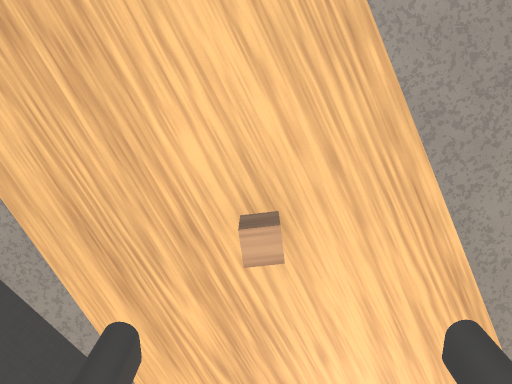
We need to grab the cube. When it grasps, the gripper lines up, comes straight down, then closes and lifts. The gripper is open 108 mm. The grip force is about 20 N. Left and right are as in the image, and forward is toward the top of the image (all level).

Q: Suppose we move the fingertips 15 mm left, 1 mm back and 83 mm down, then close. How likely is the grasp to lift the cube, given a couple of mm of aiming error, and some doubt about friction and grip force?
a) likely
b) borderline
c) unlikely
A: a
